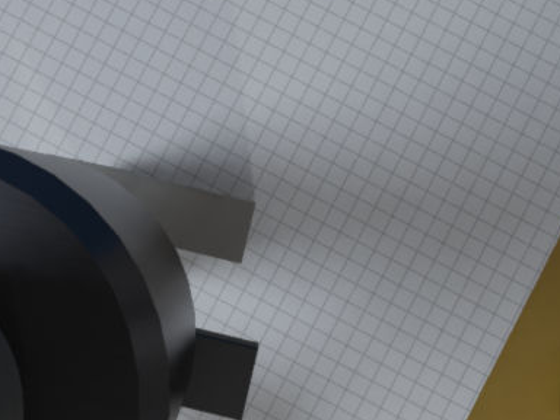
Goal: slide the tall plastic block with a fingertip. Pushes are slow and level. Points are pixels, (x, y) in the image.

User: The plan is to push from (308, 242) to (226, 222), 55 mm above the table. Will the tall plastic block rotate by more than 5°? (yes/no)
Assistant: no
